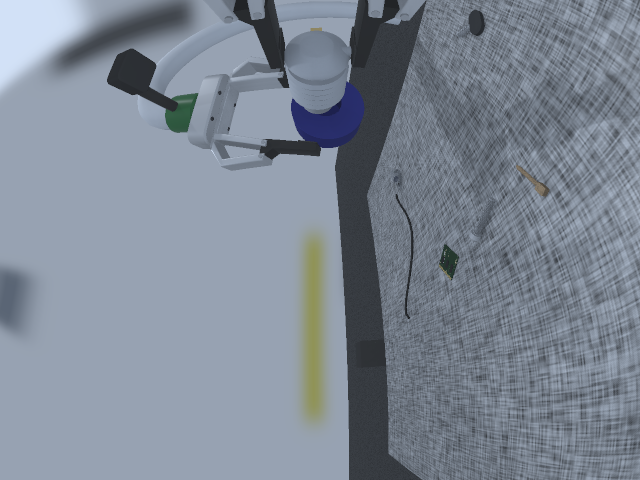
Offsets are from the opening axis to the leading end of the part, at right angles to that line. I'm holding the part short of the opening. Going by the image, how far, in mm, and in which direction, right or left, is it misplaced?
7.9 mm, left

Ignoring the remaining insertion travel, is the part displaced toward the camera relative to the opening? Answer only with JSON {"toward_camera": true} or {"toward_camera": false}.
{"toward_camera": true}

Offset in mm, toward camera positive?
2.6 mm

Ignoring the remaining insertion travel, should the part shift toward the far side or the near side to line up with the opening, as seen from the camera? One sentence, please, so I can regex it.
It should shift toward the far side.
